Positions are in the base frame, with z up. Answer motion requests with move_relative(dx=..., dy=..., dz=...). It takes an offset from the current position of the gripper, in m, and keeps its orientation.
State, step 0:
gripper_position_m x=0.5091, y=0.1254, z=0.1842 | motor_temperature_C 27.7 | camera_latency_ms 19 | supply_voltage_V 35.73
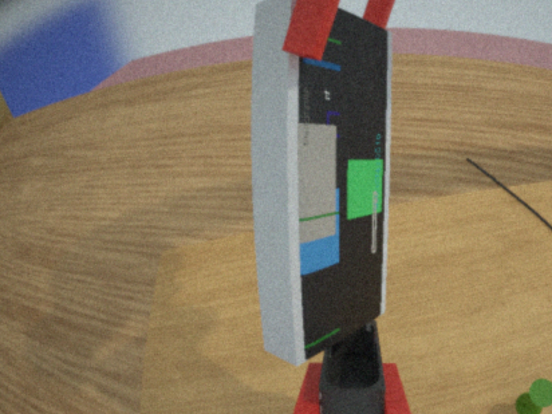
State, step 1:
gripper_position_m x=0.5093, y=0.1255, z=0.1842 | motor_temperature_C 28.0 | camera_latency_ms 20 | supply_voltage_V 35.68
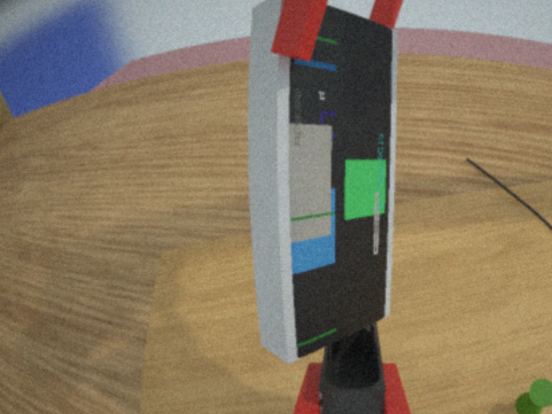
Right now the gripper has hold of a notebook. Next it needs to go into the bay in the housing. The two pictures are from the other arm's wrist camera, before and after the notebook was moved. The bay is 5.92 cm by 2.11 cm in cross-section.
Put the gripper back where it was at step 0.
move_relative(dx=-0.0002, dy=-0.0001, dz=0.0000)

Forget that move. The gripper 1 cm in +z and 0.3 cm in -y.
move_relative(dx=0.0000, dy=-0.0030, dz=0.0100)
